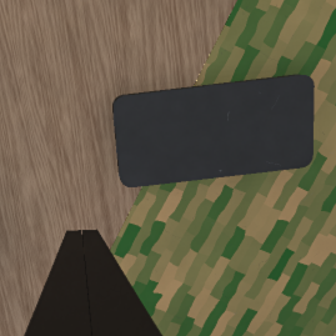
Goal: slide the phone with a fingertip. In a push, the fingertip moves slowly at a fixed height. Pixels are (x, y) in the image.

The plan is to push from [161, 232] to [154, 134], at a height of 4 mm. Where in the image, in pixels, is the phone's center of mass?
[213, 131]

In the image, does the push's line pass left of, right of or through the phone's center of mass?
Left of it

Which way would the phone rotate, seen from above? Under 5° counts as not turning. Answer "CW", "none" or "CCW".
CW
